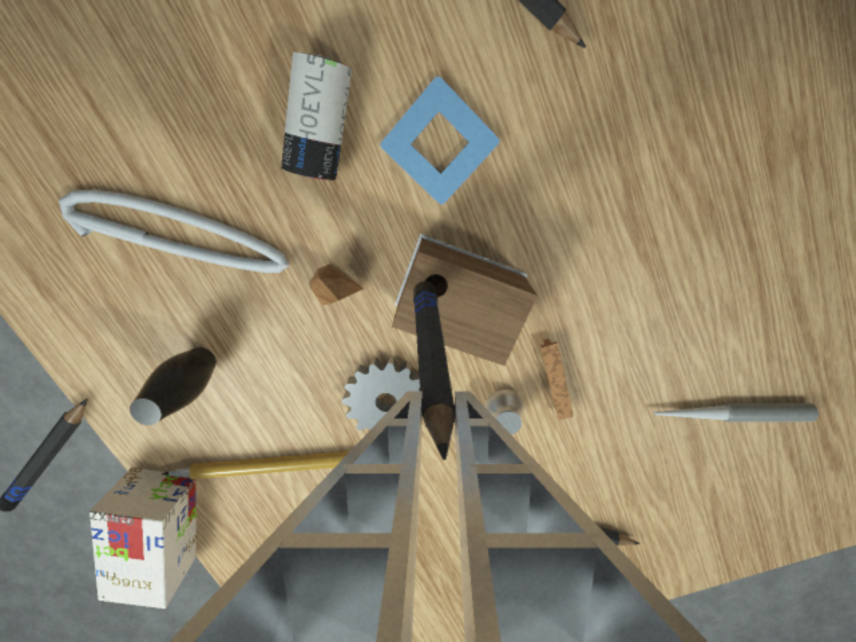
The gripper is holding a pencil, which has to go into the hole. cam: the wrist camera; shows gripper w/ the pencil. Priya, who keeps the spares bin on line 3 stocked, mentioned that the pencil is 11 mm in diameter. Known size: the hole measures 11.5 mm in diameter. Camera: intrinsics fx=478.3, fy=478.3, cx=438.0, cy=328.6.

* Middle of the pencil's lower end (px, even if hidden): (424, 291)
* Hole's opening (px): (435, 286)
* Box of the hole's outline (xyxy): [423, 274, 447, 297]
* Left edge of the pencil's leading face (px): (415, 291)
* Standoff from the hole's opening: 5.8 mm
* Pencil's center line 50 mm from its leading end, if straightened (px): (421, 330)
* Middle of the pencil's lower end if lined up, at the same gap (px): (435, 289)
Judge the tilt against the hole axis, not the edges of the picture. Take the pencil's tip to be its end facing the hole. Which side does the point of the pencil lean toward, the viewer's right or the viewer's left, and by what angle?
The viewer's left, 5°
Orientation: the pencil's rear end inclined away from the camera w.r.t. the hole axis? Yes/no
Yes
